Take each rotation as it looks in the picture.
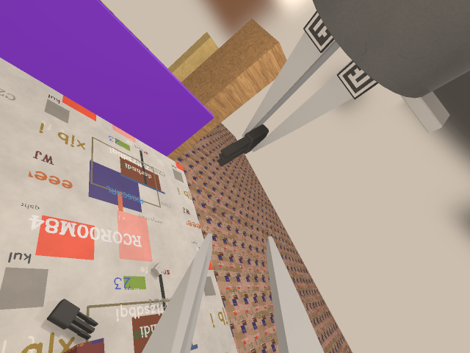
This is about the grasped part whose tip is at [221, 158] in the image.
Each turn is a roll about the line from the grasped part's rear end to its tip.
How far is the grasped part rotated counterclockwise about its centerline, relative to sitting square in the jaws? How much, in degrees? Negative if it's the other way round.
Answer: 13
